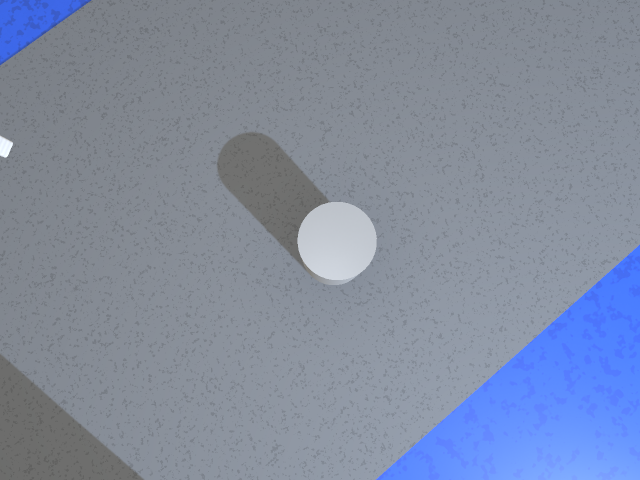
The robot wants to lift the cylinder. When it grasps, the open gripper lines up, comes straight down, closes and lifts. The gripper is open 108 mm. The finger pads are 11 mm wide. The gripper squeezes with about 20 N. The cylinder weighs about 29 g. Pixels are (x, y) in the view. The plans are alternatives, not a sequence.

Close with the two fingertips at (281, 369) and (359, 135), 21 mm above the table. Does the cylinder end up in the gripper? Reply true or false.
true

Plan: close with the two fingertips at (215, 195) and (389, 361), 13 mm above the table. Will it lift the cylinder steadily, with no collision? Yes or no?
No

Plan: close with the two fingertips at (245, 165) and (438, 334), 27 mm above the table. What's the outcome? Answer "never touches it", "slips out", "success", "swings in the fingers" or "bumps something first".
success

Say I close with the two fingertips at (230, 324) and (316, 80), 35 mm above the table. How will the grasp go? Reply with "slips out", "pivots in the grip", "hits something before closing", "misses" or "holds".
misses

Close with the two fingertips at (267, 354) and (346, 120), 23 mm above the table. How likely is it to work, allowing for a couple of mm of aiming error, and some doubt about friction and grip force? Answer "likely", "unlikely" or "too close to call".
too close to call

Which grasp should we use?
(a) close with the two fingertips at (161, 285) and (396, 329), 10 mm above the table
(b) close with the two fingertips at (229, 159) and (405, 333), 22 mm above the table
(b)

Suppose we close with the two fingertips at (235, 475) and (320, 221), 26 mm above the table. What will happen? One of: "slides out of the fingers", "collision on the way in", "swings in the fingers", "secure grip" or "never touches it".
collision on the way in
